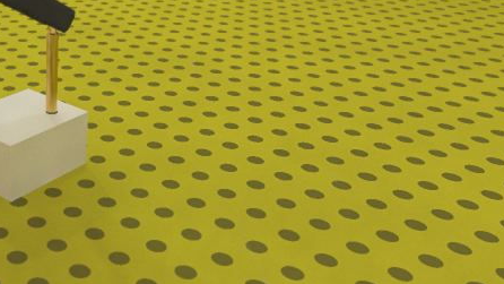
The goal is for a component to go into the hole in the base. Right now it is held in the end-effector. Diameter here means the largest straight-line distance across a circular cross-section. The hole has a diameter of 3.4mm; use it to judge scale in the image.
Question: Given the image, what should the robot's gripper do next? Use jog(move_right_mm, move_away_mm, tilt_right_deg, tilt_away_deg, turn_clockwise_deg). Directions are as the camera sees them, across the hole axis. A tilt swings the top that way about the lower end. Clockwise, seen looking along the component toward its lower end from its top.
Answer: jog(0.1, 0.0, 0, 1, 0)
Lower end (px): (51, 111)
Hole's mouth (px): (51, 111)
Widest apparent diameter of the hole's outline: 12 px
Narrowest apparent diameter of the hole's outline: 5 px
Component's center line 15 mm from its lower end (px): (52, 60)
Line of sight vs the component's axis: 65°
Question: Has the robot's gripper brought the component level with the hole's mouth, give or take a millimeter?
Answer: Yes
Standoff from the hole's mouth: 0.2 mm
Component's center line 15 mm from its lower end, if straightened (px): (52, 59)
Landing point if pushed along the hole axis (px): (51, 111)
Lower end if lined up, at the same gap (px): (51, 111)
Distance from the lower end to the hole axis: 0.1 mm
